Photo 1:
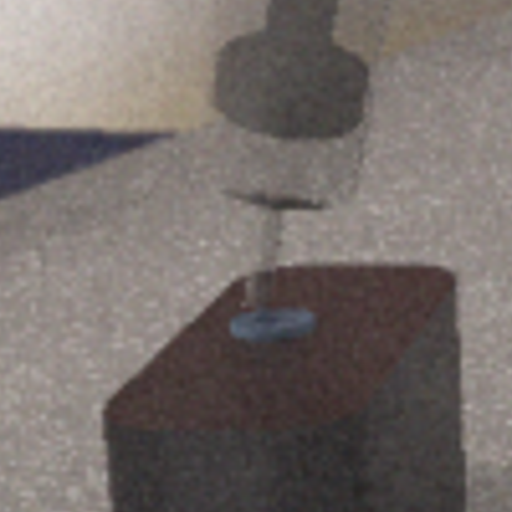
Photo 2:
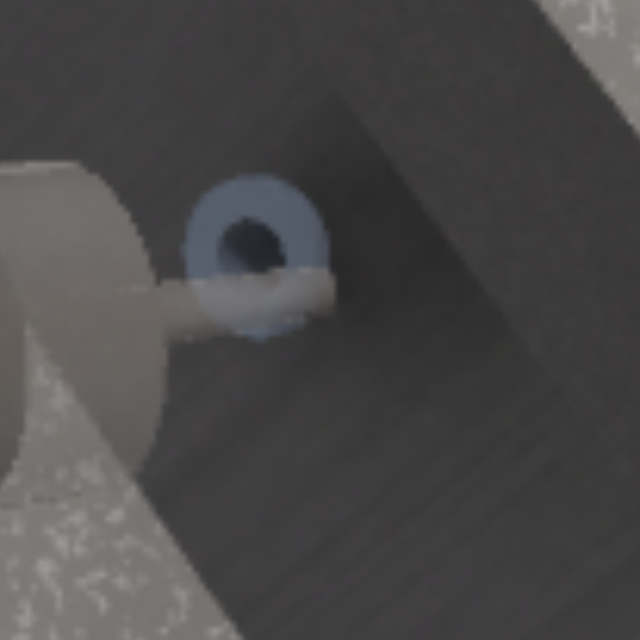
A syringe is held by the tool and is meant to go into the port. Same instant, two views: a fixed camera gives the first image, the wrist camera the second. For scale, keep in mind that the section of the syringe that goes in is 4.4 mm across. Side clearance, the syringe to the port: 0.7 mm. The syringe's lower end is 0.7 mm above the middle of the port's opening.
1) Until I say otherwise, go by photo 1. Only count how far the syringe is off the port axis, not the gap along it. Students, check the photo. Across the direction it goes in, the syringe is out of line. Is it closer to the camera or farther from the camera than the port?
Farther

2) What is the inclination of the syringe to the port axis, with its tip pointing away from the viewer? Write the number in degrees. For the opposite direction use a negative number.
16.8

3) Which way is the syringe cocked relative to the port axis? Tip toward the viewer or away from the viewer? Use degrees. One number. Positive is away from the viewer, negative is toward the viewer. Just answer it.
16.8

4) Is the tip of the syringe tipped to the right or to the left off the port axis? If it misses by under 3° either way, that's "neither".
Left

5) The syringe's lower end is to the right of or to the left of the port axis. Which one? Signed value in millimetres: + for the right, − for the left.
-2
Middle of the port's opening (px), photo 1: (272, 319)
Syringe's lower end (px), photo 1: (256, 304)
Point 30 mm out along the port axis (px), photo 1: (258, 102)
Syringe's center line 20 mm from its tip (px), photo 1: (276, 178)
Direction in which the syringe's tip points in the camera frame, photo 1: [-0.14, 0.81, 0.56]
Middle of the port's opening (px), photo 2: (251, 258)
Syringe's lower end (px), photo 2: (321, 290)
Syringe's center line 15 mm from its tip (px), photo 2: (146, 317)
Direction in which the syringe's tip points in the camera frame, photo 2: [0.85, -0.11, 0.51]
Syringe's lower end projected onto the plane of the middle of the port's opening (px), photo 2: (326, 289)
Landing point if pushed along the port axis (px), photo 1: (257, 309)
